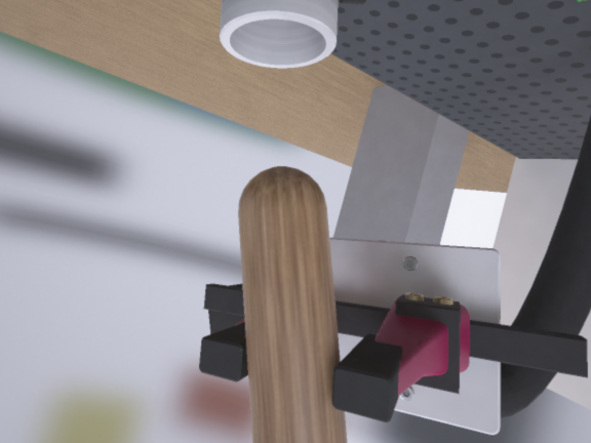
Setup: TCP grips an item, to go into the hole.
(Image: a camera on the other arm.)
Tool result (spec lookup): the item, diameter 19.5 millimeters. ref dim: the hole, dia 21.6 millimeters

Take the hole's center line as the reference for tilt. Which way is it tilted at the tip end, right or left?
left
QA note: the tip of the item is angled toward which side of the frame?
Left
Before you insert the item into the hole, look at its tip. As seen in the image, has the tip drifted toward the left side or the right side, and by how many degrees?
The left side, 7 degrees
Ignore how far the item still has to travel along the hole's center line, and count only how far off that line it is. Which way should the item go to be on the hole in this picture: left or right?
left
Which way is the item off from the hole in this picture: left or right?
right
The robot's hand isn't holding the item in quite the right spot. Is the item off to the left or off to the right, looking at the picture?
It's off to the right.
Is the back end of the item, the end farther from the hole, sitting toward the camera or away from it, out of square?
Toward the camera
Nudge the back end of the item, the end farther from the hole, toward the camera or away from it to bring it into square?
Away from it
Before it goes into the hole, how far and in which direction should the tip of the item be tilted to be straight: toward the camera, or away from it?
2° toward the camera
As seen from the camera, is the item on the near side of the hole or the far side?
far
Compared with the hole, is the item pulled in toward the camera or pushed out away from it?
Pushed out
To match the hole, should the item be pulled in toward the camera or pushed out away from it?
Pulled in
